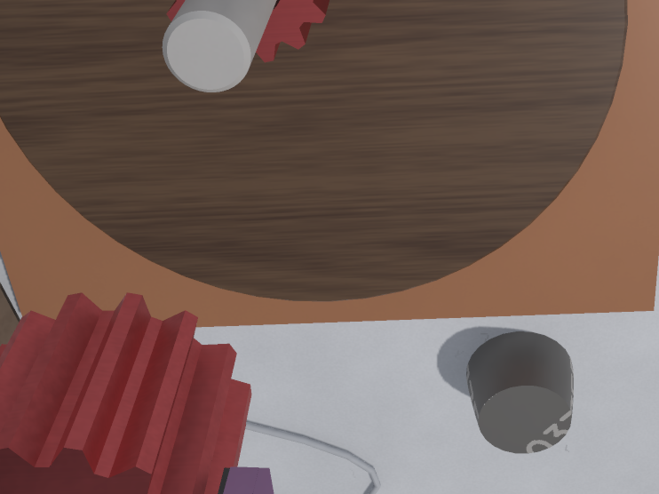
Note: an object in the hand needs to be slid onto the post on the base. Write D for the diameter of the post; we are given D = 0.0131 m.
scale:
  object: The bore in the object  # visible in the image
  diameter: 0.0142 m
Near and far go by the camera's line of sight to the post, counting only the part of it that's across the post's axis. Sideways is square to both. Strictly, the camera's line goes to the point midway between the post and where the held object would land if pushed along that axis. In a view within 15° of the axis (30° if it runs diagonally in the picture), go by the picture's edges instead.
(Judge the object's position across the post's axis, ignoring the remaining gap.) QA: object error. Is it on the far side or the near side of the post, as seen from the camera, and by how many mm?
Far side, 26 mm
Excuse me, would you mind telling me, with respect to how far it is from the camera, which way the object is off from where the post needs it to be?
Too far from the camera
